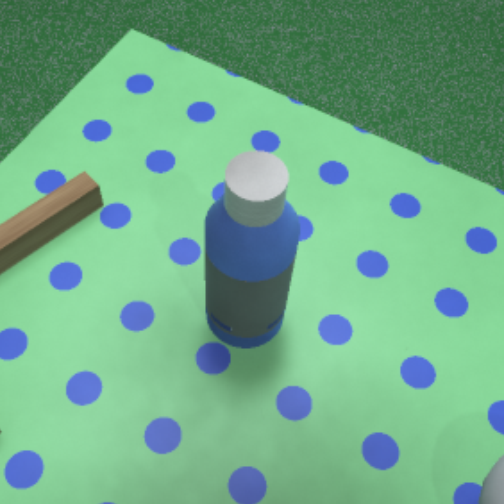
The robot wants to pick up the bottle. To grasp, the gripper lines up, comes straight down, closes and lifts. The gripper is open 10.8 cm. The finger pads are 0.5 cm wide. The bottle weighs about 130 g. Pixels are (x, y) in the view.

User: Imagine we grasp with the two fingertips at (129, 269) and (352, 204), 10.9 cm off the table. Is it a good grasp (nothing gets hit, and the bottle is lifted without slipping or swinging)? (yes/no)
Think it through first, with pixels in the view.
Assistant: Way in: clear.
The fingers overlap it by 2.3 cm from their tips.
They meet a corner or a slope.
That's too steep for friction to hold.
Answer: no
